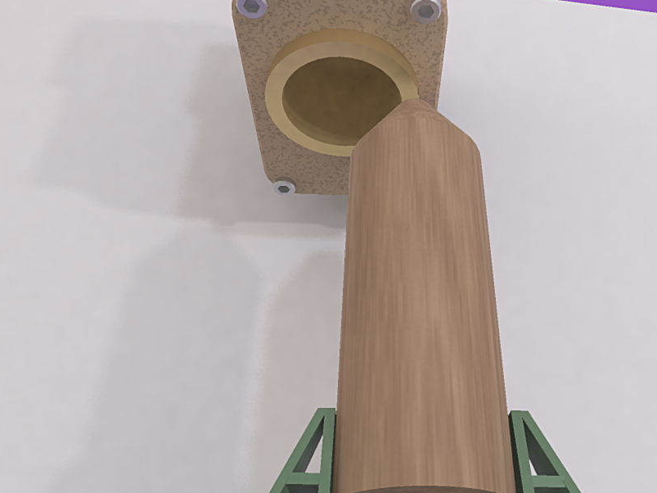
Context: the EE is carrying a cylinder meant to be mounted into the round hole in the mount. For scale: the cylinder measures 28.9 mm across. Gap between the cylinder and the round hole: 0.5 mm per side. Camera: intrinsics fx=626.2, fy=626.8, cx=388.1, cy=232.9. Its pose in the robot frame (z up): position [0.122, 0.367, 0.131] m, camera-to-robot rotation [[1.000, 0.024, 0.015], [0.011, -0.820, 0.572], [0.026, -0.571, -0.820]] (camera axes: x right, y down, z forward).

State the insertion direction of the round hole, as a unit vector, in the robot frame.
[0.00, 1.00, 0.00]

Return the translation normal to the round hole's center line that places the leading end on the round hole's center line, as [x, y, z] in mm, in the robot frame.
[-17.4, 0.0, -5.3]

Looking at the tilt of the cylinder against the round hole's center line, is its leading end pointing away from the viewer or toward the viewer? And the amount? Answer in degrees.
0°

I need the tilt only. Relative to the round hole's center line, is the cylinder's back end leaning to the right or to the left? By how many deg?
0°

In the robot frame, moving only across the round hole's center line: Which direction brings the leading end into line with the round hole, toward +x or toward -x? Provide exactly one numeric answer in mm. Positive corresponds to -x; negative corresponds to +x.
17.4

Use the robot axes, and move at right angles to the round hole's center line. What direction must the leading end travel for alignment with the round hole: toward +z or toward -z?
-z

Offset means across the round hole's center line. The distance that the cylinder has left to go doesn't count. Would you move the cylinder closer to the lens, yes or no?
No

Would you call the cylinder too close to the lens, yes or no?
Yes
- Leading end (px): [413, 110]
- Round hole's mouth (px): [342, 104]
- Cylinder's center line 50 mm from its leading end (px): [418, 296]
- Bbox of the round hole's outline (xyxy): [281, 56, 401, 145]
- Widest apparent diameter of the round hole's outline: 120 px
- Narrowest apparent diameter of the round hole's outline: 88 px
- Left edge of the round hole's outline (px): [282, 102]
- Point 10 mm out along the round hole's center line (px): [340, 134]
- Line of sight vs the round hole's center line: 44°
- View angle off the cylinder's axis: 44°
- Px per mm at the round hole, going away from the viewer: 3.0
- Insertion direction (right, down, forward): [0.01, -0.82, 0.57]
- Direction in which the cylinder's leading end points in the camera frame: [0.01, -0.82, 0.57]

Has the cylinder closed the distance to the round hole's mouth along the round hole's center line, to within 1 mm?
No
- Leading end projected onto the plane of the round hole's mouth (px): [413, 90]
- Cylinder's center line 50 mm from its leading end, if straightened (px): [416, 296]
